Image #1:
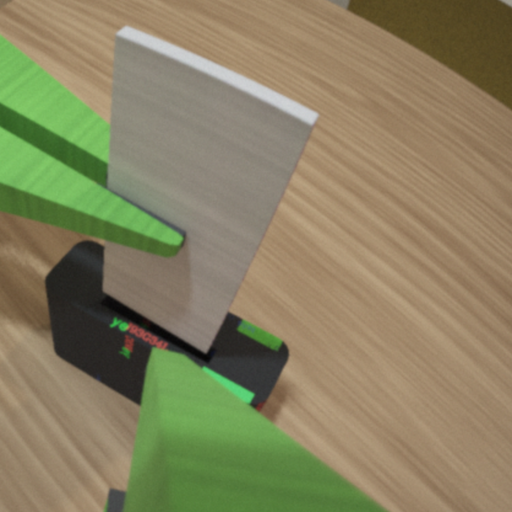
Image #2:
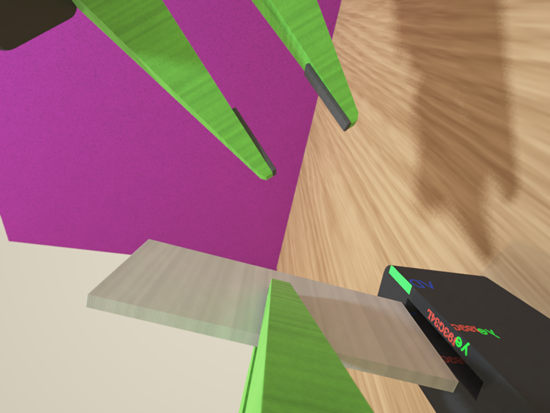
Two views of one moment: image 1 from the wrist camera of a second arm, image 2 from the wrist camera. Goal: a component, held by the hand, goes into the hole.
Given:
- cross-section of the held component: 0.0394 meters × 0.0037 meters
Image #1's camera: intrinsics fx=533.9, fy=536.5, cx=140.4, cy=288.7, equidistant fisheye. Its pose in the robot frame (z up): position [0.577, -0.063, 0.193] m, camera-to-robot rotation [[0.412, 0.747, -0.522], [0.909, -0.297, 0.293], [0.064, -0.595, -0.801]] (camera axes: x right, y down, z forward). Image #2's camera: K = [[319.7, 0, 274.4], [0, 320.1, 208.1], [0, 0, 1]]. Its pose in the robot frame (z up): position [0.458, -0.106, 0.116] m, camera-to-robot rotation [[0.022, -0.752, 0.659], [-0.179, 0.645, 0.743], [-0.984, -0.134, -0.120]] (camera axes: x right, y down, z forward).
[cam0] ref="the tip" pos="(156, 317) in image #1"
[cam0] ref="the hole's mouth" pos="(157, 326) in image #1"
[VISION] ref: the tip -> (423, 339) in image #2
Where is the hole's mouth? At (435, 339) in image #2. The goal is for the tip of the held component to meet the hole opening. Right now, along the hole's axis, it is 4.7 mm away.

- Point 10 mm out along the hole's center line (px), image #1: (160, 309)
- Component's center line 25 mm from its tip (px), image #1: (165, 279)
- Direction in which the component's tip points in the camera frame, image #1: [-0.08, 0.48, 0.87]
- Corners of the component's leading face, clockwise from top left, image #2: (401, 302), (459, 381), (453, 392), (398, 310)
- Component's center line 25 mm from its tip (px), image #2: (350, 321)
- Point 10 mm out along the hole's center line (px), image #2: (406, 337)
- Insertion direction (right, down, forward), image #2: [0.98, 0.13, 0.12]
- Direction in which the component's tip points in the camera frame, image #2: [0.97, 0.25, 0.06]
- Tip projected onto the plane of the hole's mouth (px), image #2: (436, 340)
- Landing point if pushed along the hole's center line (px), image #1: (155, 325)

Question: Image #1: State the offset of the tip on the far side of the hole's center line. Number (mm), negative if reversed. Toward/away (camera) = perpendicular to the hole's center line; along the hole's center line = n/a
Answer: 0.1

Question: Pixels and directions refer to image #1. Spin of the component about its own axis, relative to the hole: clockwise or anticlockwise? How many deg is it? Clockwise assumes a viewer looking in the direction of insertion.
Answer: 0.0°

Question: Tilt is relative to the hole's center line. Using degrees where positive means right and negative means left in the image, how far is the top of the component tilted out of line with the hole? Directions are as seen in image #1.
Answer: 2.1°

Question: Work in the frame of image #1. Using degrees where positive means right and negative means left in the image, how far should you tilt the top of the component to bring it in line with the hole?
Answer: -2.1°

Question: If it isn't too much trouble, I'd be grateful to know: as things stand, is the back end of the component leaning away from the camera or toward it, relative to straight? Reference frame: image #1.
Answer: Toward

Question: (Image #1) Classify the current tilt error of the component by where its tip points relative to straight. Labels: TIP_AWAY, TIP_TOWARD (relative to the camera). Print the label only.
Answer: TIP_AWAY

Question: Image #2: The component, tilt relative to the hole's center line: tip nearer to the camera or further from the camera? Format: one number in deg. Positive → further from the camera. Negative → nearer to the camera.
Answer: -0.6
